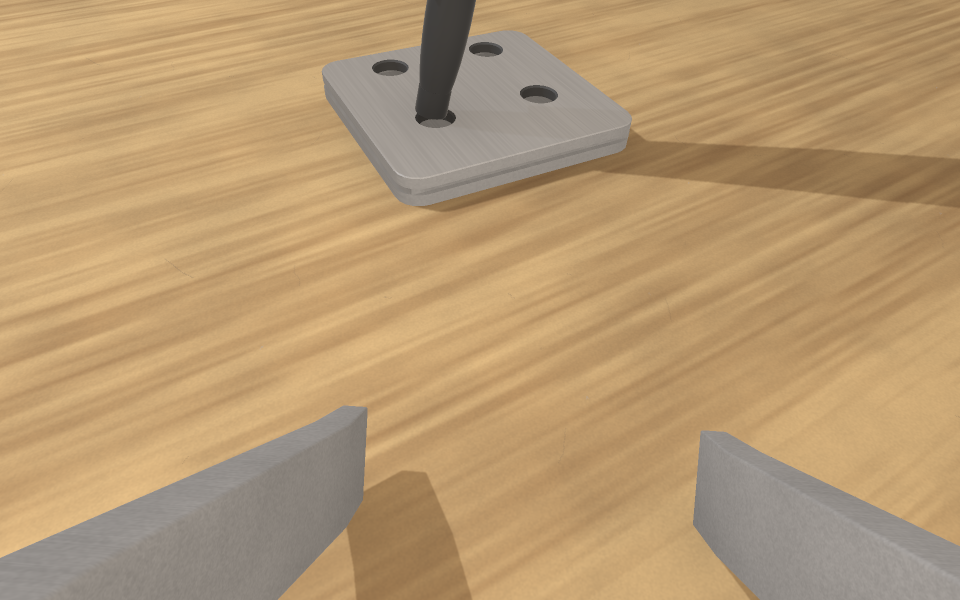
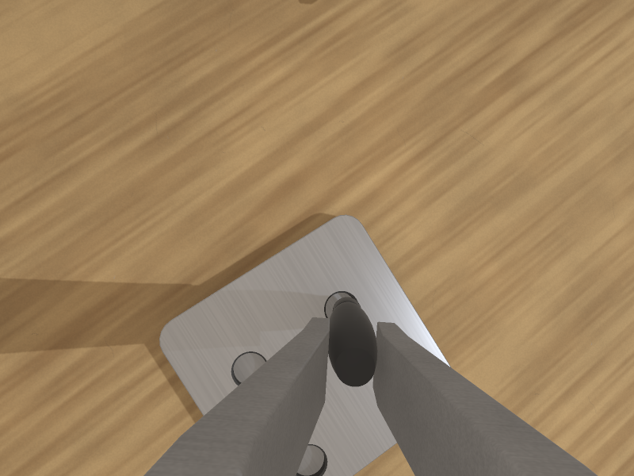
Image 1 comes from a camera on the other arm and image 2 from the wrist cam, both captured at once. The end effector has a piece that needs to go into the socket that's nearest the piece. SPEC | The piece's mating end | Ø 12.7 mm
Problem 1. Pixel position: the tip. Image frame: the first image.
(430, 112)
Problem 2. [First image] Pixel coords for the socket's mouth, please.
(435, 117)
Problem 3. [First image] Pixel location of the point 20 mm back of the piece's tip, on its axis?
(440, 62)
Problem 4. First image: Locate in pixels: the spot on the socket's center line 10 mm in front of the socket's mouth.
(435, 93)
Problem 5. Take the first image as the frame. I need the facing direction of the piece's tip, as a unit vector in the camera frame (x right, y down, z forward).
[-0.22, 0.76, 0.61]
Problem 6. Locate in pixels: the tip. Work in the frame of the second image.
(346, 311)
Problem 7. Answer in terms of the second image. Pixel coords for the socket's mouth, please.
(341, 309)
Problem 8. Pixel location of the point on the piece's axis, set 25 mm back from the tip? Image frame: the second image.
(349, 325)
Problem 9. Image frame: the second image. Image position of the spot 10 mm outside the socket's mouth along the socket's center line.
(346, 311)
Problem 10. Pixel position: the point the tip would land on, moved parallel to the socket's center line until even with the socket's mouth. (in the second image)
(346, 310)
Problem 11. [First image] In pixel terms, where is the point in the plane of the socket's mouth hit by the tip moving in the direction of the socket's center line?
(430, 116)
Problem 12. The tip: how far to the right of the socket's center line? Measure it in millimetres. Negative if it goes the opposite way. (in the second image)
2.0
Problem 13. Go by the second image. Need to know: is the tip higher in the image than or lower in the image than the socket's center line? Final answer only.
Lower
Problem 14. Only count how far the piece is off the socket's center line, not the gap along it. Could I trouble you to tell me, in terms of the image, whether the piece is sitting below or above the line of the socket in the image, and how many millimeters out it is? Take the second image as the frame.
Below, 0.8 mm
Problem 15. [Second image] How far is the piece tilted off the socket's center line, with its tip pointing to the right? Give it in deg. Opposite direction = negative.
10
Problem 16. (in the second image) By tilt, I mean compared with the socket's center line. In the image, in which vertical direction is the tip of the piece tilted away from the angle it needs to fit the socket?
Up
